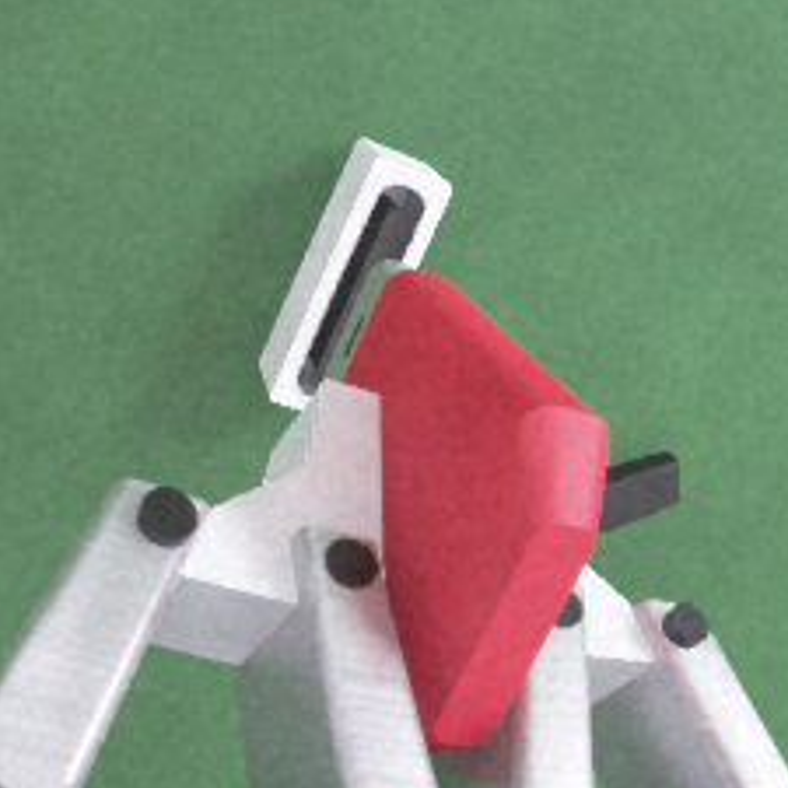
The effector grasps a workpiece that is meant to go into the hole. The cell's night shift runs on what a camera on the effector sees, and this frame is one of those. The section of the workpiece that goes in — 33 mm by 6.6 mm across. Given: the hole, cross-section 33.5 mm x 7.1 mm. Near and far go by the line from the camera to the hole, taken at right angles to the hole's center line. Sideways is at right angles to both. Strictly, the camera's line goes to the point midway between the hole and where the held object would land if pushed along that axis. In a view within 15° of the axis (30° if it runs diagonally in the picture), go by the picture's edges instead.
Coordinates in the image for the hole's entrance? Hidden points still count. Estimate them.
[359, 295]

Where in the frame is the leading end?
[346, 385]

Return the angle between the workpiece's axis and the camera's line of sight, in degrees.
28°

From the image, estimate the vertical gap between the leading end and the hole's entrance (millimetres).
21.2 mm

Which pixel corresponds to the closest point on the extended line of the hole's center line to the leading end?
[401, 361]

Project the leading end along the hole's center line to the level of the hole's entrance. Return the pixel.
[312, 315]

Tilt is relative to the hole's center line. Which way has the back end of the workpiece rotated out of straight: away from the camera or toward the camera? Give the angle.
Toward the camera, 2°

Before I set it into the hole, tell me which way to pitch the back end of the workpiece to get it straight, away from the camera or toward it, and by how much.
Away from the camera by 2°
